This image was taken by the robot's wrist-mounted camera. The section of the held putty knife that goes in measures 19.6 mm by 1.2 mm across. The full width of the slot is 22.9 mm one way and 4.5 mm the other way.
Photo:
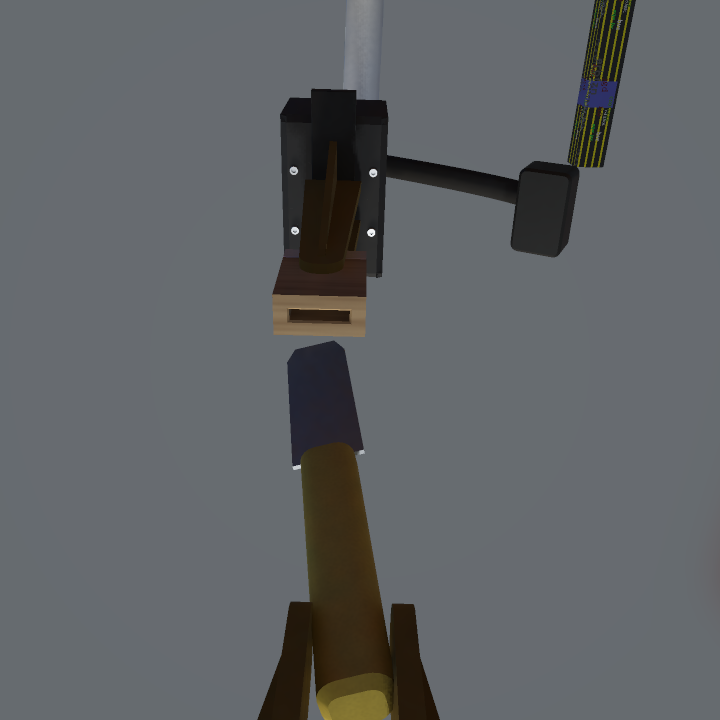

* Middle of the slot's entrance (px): (319, 316)
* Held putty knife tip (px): (314, 345)
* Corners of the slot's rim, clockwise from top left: (288, 309), (349, 311), (349, 322), (289, 320)
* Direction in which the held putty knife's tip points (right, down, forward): [-0.12, -0.49, 0.86]
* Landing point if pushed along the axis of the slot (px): (319, 311)
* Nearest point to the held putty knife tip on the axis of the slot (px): (314, 350)
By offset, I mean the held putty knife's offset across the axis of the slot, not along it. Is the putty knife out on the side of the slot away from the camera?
No
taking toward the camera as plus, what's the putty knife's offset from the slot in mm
+2 mm
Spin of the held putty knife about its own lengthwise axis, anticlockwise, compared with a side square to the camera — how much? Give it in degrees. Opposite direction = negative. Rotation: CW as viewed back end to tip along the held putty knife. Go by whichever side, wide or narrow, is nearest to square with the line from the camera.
+7
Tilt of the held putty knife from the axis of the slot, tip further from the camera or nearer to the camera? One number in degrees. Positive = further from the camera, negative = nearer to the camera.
0
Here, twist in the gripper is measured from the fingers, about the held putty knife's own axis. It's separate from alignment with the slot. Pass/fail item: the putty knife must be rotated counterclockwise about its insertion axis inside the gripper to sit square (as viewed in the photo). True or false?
False
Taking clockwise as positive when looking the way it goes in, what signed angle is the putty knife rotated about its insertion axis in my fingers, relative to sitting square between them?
-13°
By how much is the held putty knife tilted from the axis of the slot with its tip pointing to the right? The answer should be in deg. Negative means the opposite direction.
-7
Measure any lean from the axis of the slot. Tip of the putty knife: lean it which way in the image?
Right
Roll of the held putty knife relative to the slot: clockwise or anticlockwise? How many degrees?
13° anticlockwise
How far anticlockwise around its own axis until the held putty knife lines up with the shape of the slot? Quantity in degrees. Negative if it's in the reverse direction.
-13
